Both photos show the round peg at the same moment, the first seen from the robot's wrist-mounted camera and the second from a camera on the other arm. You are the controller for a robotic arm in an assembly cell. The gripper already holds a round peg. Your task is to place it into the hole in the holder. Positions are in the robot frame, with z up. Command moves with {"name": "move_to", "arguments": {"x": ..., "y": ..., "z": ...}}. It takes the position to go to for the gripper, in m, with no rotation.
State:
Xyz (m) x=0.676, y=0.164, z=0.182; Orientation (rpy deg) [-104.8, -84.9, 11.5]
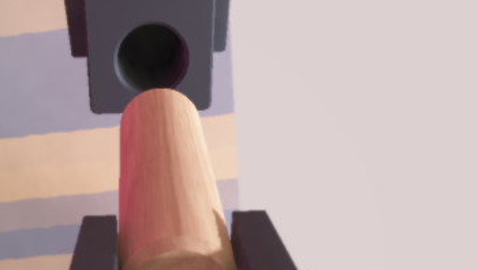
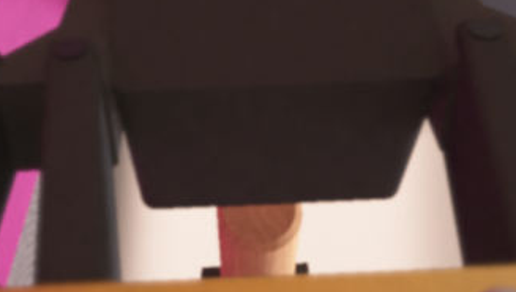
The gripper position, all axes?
x=0.676, y=0.164, z=0.182
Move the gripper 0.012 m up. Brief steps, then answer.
Now at x=0.676, y=0.164, z=0.182
Move by x=0.000, y=0.000, z=0.012
x: 0.676 + 0.000 = 0.676
y: 0.164 + 0.000 = 0.164
z: 0.182 + 0.012 = 0.194
Answer: {"name": "move_to", "arguments": {"x": 0.676, "y": 0.164, "z": 0.194}}
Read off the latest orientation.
[-104.8, -84.9, 11.5]
